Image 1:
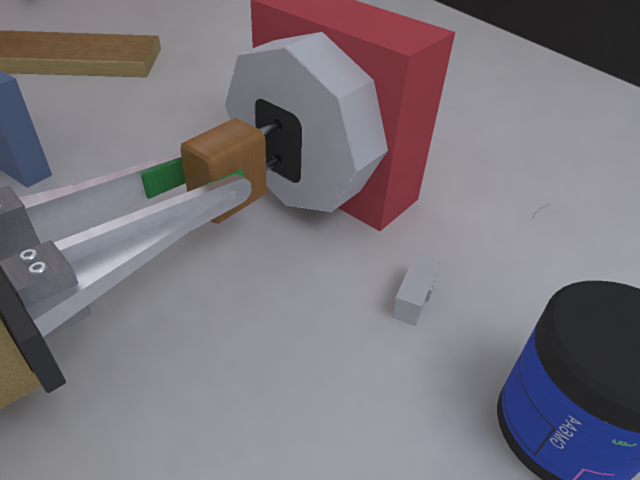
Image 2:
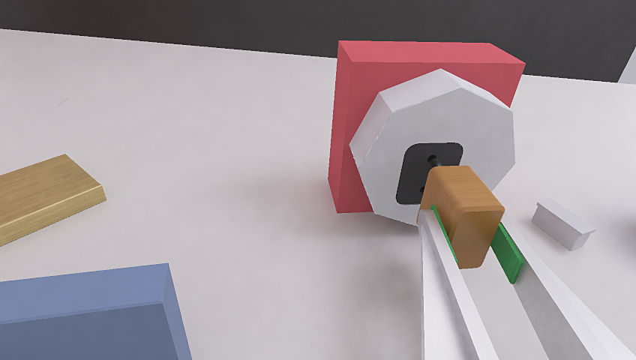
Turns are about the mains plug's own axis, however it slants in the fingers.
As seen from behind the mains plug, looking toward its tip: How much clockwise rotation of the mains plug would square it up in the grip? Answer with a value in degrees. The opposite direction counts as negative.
-3
